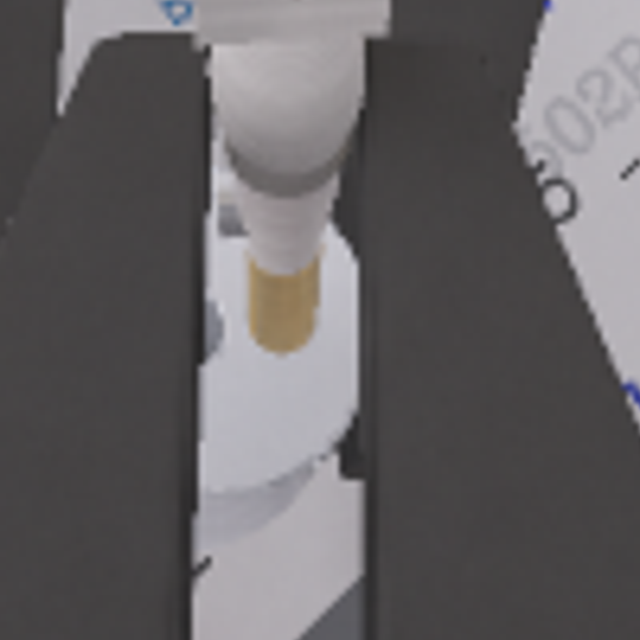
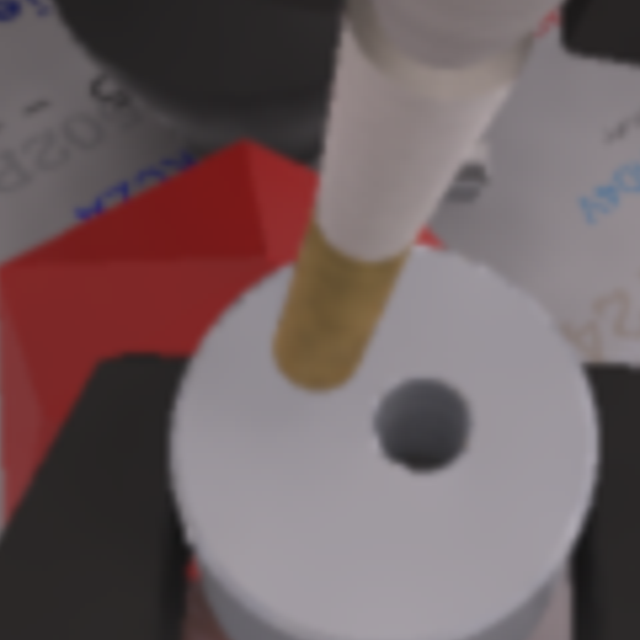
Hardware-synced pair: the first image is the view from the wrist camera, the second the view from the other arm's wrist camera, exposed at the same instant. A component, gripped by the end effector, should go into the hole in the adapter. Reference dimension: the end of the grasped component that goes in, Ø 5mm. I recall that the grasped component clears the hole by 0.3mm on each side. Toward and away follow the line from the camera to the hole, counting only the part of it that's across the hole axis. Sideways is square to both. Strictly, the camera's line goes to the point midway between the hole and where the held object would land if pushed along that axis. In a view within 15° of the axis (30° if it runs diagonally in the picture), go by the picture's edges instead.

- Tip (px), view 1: (282, 320)
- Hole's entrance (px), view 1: (186, 327)
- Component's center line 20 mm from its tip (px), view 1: (284, 214)
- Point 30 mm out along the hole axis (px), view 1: (252, 168)
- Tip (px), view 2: (317, 350)
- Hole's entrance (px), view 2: (422, 422)
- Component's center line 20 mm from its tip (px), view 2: (384, 171)
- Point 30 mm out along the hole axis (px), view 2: (447, 156)
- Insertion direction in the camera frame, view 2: [-0.07, 0.57, 0.82]
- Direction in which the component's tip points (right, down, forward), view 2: [-0.24, 0.55, 0.80]
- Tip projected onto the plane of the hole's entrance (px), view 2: (319, 396)
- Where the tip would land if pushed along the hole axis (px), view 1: (267, 348)
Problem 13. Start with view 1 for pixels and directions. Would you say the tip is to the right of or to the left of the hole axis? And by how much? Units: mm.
Right, 6 mm
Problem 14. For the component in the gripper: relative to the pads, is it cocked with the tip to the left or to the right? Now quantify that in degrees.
0°
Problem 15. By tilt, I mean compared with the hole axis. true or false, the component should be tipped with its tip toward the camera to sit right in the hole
true
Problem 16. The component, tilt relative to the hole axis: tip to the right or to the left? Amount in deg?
Right, 9°
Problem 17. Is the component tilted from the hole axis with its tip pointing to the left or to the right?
Right
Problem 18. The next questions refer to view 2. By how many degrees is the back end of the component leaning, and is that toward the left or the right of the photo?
10°, toward the right.
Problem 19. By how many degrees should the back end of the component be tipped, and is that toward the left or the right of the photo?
10°, toward the left.
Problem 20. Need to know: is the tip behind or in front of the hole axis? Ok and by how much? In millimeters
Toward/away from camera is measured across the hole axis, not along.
Behind, 2 mm
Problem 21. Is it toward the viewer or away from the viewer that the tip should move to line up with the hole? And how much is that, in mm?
Toward, 2 mm
